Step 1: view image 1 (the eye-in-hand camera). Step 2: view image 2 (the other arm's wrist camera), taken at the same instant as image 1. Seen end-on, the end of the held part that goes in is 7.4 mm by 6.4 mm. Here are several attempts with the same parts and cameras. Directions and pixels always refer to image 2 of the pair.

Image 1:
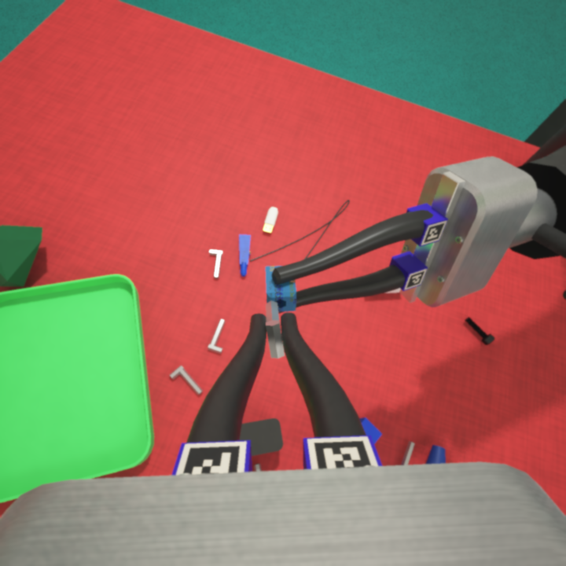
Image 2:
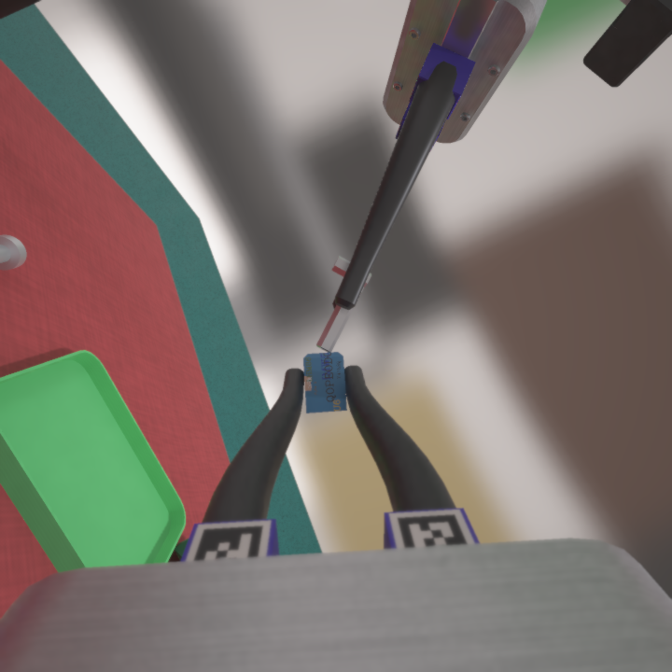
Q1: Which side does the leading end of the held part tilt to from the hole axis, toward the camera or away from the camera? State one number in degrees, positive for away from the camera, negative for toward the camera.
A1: -1.4
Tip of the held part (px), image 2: (323, 349)
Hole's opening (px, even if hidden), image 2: (323, 353)
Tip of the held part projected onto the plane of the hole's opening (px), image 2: (323, 353)

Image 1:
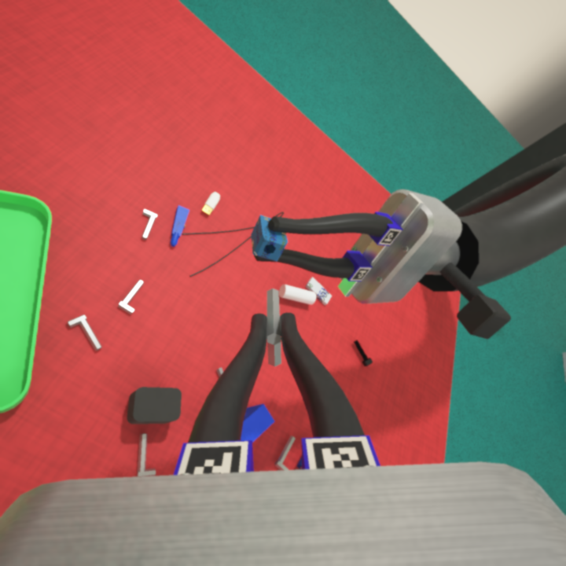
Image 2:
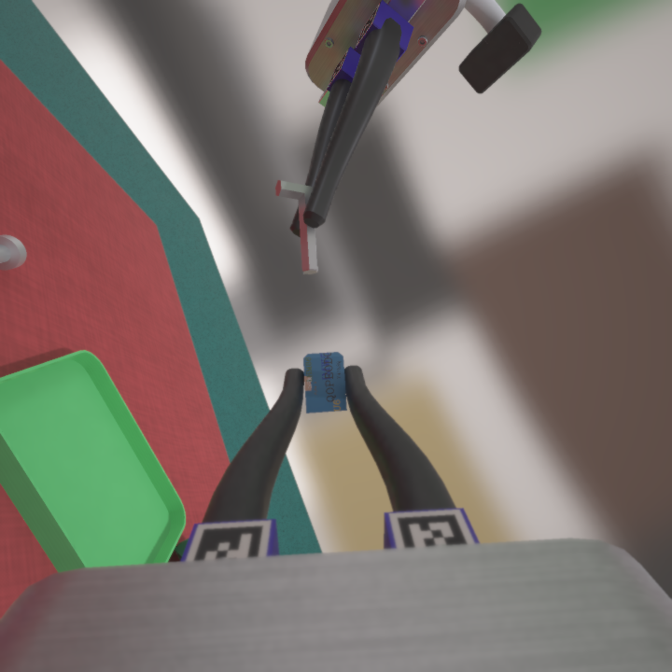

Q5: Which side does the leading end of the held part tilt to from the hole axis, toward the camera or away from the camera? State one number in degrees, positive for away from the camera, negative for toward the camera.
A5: -4.7
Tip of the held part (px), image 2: (310, 272)
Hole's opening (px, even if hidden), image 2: (323, 353)
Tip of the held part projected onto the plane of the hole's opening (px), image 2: (315, 353)
